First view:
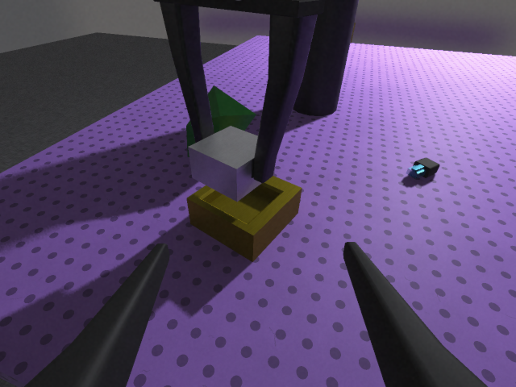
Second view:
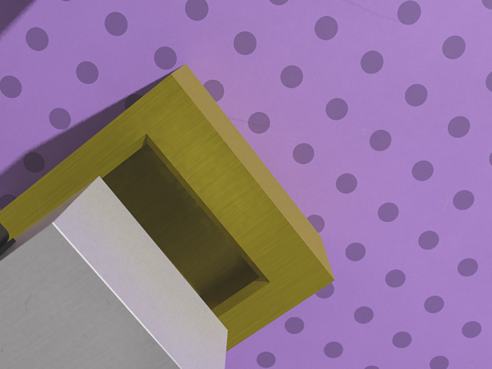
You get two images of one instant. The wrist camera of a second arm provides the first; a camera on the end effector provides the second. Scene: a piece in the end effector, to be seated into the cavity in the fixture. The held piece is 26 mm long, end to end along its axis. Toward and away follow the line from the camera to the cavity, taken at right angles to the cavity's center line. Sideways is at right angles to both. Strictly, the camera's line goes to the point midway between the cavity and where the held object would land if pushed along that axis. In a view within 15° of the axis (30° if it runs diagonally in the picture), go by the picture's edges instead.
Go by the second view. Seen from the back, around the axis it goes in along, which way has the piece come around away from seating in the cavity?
Clockwise
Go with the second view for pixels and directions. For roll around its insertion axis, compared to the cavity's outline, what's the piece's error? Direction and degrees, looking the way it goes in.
Clockwise 1.6°
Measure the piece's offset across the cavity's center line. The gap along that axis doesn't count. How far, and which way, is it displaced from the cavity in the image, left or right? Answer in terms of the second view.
5.2 mm left
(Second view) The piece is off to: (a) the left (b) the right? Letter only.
a
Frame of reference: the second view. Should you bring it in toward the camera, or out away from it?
In toward the camera
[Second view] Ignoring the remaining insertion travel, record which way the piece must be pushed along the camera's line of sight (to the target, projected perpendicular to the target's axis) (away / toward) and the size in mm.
Toward, 3.8 mm
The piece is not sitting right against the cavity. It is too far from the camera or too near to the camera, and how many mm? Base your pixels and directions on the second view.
Too far from the camera, by 3.8 mm.
